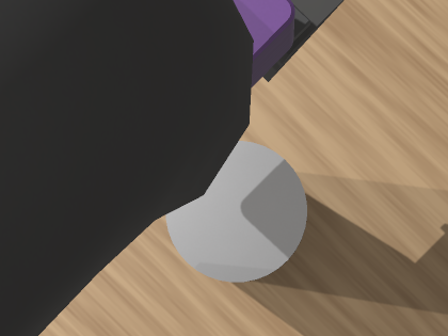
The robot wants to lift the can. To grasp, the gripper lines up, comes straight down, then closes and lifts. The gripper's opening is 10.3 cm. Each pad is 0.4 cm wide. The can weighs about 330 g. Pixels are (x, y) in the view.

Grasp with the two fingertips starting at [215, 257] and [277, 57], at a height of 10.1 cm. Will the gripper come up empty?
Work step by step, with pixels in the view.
Way in: a finger hits the can at [208, 255].
Answer: Yes.
